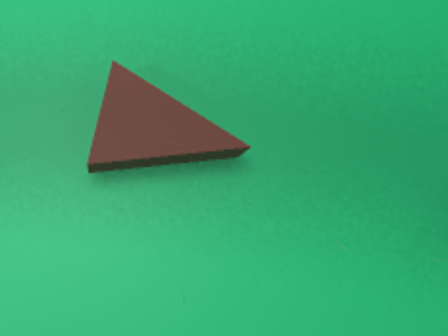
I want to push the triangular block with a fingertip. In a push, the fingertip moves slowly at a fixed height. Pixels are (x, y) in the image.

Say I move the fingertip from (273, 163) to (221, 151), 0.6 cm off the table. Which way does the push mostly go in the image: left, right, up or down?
left

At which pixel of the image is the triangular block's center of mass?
(147, 129)

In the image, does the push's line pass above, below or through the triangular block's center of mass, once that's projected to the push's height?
Through it

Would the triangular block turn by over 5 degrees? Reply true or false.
false
